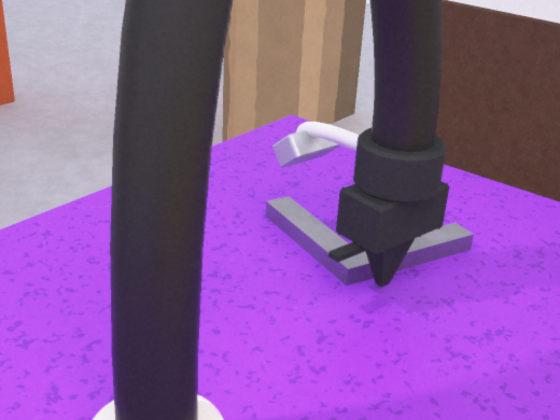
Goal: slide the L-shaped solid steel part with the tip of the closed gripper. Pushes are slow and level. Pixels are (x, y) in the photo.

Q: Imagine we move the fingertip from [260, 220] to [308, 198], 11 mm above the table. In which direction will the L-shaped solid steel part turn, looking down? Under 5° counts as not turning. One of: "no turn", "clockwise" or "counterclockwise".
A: clockwise

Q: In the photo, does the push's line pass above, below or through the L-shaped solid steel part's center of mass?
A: Above it

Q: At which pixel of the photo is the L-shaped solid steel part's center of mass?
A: [360, 243]

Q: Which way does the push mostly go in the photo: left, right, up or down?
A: right
